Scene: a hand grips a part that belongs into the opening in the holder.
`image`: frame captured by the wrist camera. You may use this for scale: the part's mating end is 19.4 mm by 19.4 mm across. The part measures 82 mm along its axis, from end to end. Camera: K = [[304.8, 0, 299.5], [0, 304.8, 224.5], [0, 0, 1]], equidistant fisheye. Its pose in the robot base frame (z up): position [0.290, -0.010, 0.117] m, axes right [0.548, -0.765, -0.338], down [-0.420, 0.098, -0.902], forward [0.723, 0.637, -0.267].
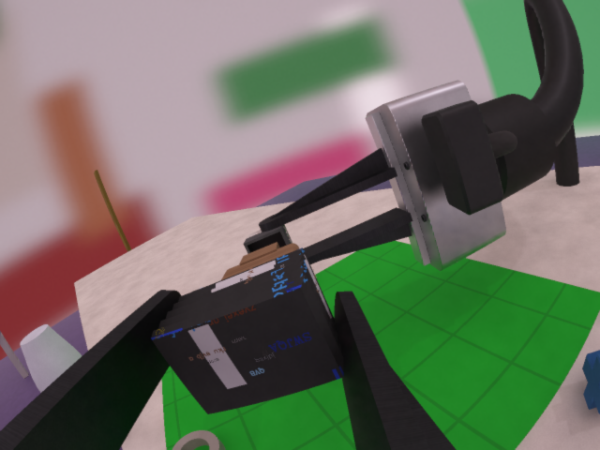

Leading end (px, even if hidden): [268, 264]
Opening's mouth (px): [270, 254]
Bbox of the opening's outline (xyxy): [246, 231, 294, 276]
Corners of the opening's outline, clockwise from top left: [246, 245], [280, 231], [294, 263], [262, 276]
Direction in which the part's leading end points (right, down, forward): [-0.02, -0.22, 0.98]
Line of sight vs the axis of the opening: 18°
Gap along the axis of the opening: 19.0 mm
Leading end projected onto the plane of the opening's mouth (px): [270, 253]
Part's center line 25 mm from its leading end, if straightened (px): [263, 283]

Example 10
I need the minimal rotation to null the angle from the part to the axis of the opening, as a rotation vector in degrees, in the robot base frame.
[0, 0, 0]

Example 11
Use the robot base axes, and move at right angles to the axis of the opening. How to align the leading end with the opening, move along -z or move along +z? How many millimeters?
0.5 mm -z

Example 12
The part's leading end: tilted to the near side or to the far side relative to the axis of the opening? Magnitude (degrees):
0°

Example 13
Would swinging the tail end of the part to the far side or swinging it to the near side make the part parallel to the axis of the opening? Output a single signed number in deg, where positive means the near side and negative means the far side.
0

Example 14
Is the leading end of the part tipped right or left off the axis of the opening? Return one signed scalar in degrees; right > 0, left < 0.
0

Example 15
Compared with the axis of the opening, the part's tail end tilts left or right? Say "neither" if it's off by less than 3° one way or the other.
neither

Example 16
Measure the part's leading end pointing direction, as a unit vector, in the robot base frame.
[0.79, 0.62, -0.06]

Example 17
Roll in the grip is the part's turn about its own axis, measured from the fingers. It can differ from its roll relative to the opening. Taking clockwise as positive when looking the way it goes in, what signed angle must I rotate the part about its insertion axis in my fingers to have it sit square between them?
22°
